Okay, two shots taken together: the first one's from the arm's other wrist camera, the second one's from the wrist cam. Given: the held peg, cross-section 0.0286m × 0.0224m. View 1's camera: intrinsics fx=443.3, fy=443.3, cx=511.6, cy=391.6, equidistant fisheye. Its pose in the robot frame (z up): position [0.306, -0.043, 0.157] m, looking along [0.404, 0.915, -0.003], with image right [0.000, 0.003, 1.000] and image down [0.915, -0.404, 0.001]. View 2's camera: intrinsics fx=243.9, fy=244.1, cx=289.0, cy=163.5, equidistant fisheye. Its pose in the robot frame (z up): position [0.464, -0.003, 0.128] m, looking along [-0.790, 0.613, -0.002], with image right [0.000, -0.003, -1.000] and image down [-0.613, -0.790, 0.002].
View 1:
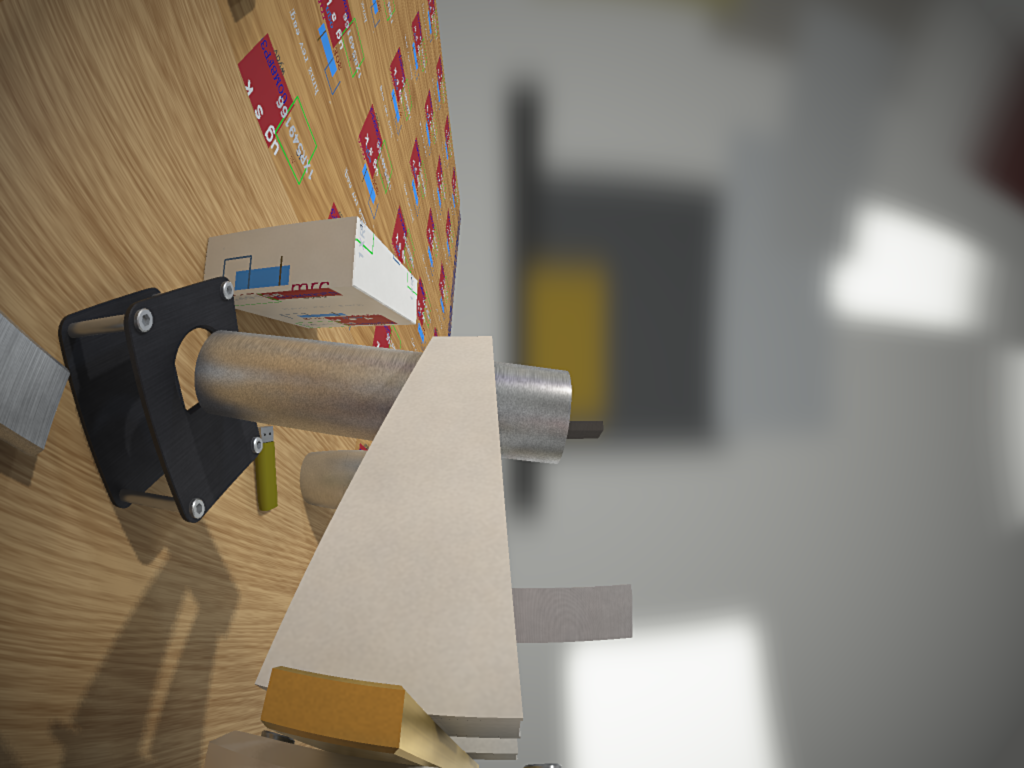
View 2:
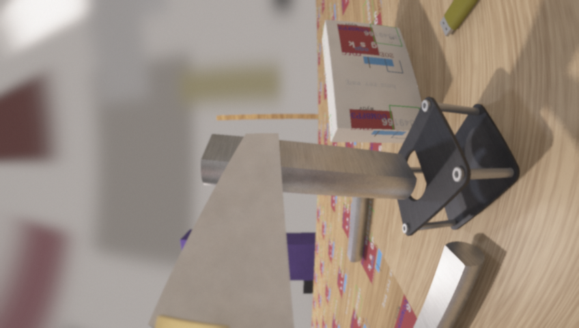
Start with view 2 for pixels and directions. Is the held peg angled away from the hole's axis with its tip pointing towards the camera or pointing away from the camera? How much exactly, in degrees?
Away, 6°
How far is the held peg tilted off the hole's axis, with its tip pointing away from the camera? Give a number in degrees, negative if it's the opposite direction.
+6
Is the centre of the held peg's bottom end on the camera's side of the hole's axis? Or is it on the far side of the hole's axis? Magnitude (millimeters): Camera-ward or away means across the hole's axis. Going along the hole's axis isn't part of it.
0 mm
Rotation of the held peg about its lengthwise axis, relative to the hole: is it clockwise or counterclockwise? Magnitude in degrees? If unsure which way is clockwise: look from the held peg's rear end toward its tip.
Counterclockwise, 16°
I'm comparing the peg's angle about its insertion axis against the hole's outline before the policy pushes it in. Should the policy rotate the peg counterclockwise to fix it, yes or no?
No.
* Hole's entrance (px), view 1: x=204, y=372
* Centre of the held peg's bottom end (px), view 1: x=218, y=372
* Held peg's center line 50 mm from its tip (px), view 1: x=351, y=391
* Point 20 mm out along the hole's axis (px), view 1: x=249, y=371
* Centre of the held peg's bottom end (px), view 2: x=403, y=176
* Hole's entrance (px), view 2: x=413, y=174
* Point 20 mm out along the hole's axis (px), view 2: x=384, y=175
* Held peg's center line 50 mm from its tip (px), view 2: x=326, y=169
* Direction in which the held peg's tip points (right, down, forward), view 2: [0.99, 0.09, 0.11]
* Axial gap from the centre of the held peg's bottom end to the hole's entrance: 7 mm
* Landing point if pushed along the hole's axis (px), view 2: x=413, y=175
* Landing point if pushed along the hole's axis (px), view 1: x=203, y=373
